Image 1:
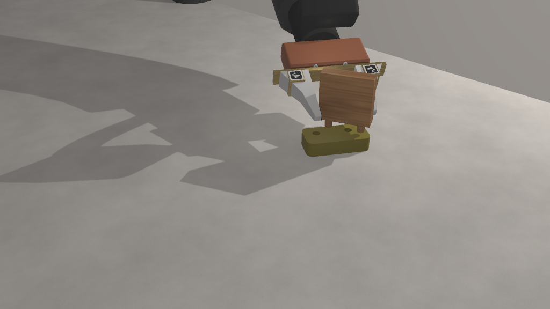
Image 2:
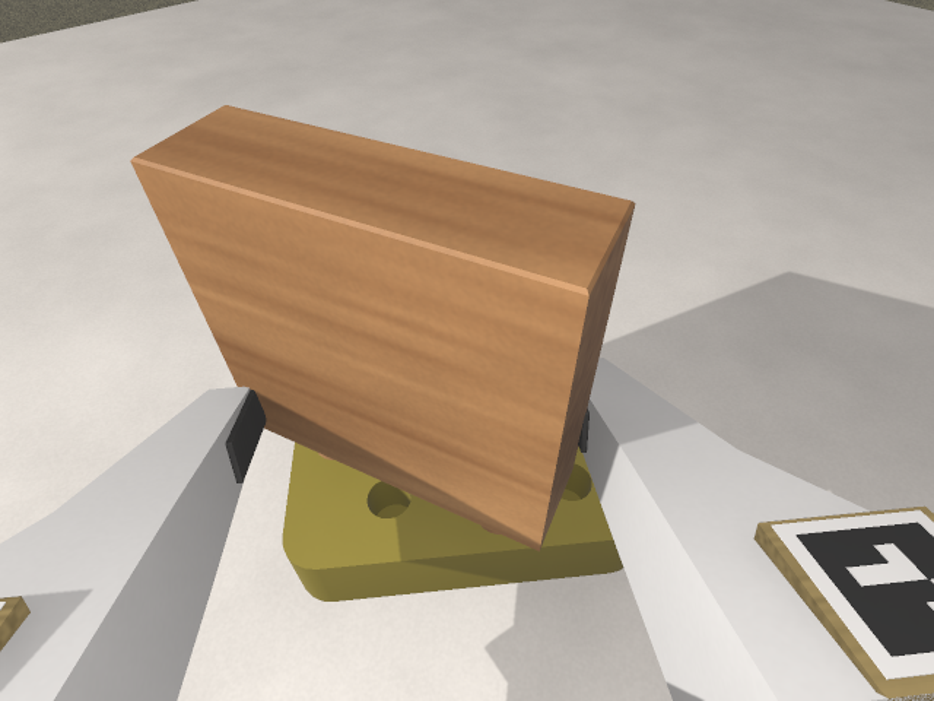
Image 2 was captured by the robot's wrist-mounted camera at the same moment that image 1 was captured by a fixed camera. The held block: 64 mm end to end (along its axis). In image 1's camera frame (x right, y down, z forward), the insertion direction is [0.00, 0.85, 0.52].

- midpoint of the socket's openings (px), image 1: x=332, y=131
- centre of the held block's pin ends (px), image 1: x=344, y=128
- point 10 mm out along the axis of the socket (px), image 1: x=332, y=123
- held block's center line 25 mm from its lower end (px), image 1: x=345, y=107
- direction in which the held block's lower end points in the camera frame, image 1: [0.00, 0.85, 0.52]
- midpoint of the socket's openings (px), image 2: x=480, y=489
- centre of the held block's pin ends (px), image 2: x=413, y=477
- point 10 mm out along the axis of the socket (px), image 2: x=480, y=461
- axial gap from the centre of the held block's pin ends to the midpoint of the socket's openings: 3.1 mm
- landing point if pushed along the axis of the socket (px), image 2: x=414, y=486
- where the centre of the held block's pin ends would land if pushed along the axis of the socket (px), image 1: x=344, y=131
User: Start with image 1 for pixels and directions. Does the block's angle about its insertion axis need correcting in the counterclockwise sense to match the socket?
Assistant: Yes.
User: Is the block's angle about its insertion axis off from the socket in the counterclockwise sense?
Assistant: No.
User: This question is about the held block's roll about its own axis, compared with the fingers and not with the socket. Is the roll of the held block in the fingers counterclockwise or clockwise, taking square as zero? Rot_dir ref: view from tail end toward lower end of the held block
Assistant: clockwise
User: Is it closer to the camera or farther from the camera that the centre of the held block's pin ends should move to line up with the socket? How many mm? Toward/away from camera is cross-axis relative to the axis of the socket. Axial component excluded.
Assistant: 2.2 mm closer
